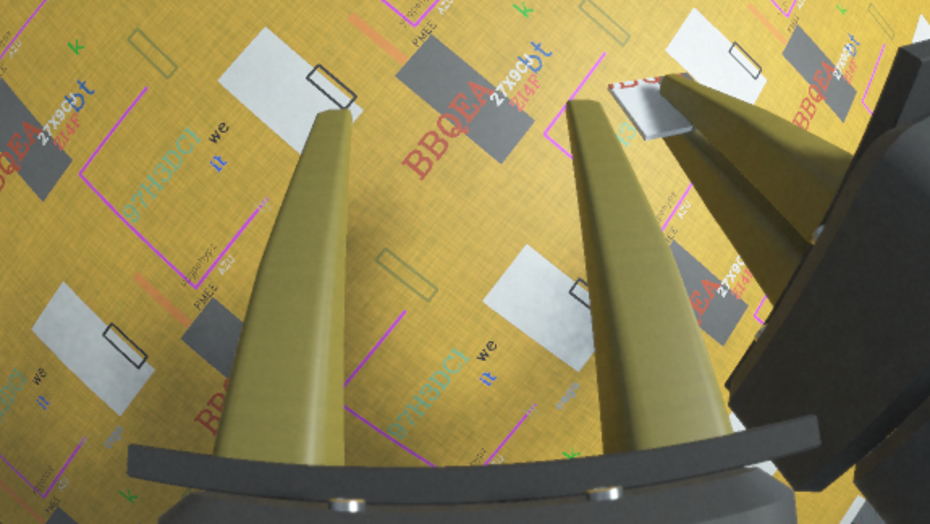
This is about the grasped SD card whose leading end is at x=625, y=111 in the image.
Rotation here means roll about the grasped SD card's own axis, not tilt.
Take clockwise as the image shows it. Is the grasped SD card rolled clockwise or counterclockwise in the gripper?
clockwise
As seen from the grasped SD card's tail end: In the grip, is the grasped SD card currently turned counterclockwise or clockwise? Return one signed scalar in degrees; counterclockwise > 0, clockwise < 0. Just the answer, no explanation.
8
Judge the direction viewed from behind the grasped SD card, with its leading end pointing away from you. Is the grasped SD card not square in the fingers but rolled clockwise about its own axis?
no
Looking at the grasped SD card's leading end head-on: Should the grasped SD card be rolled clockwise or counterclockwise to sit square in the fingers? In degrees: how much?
counterclockwise, 8°
